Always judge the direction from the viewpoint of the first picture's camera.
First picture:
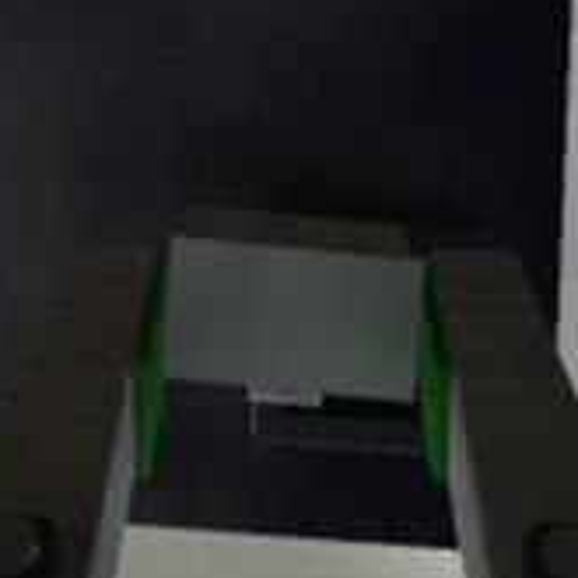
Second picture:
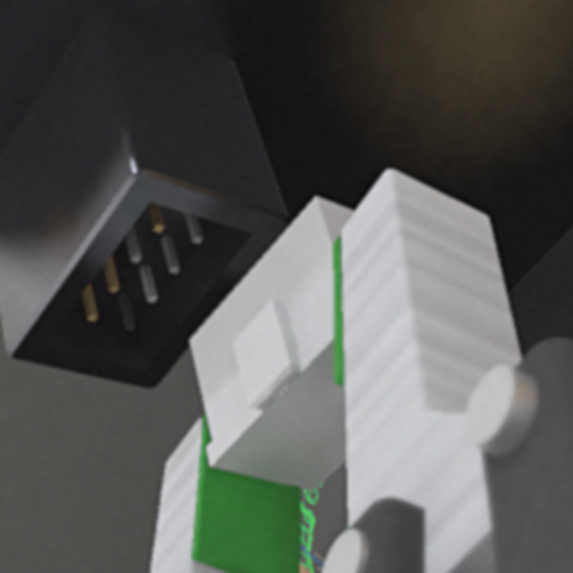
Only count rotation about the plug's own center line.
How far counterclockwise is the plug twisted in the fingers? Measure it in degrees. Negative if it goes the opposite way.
-5
